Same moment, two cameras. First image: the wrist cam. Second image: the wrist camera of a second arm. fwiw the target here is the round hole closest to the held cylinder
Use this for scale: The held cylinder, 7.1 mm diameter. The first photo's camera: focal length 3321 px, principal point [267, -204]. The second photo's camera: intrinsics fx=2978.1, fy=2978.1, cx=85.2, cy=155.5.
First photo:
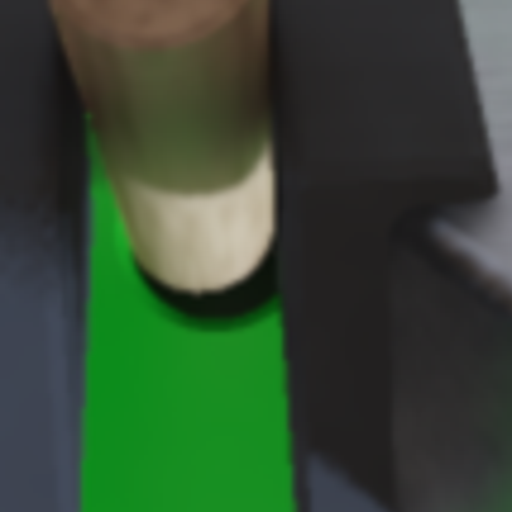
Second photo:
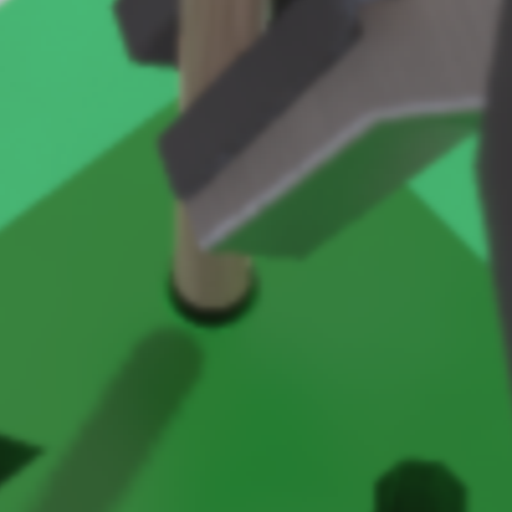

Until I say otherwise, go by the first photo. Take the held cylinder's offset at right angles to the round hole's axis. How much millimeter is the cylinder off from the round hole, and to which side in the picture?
0.7 mm to the left
